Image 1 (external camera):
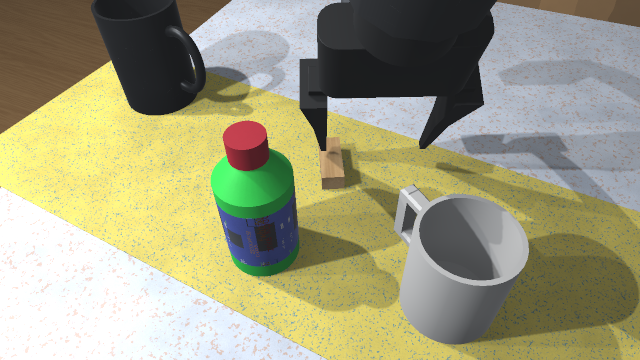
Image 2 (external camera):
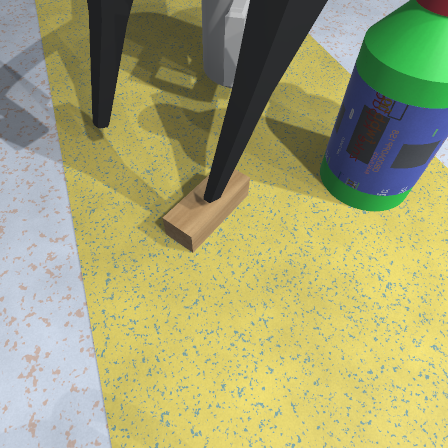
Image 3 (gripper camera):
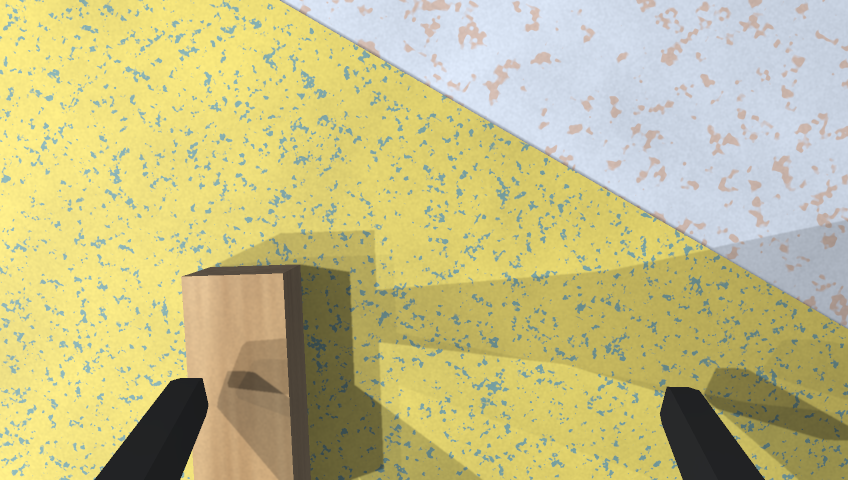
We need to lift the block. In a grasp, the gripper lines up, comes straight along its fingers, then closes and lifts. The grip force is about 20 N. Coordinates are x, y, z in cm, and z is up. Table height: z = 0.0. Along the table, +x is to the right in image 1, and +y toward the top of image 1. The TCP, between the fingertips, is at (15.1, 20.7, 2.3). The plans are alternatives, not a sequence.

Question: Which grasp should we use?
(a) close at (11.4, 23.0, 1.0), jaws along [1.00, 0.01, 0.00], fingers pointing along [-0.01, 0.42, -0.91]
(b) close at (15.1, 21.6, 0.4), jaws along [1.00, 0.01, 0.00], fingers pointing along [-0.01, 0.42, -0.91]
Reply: (a)

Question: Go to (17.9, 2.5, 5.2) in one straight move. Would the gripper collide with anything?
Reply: Yes

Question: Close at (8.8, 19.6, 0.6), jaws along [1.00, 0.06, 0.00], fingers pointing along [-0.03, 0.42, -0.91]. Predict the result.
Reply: A finger hits the bottle on the way in.

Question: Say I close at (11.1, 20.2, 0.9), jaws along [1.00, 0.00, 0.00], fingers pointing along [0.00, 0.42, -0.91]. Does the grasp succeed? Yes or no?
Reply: Yes

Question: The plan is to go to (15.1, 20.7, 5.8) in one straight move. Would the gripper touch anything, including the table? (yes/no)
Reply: no

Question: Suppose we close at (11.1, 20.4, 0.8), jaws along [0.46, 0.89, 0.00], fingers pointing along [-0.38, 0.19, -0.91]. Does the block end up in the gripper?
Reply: Yes.
